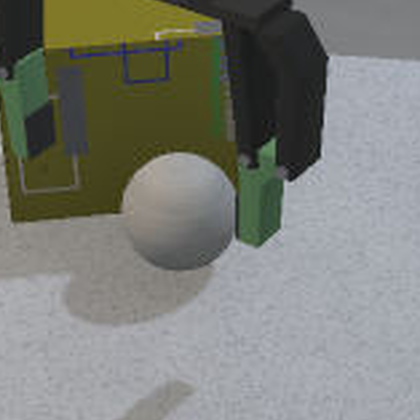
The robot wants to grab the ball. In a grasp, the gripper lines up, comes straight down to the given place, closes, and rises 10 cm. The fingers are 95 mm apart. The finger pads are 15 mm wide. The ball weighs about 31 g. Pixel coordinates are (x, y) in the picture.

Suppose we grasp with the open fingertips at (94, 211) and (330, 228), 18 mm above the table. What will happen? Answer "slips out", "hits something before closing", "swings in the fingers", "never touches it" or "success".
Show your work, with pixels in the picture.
Way in: clear.
The fingers overlap it by 28 mm from their tips.
Width at the pads: 46 mm
Once gripped, the pads press on it head-on.
Weight: about 31 g
Center of mass: (180, 212), 3 mm horizontally from the middle of where it's gripped
The pads can hold that.
Answer: success
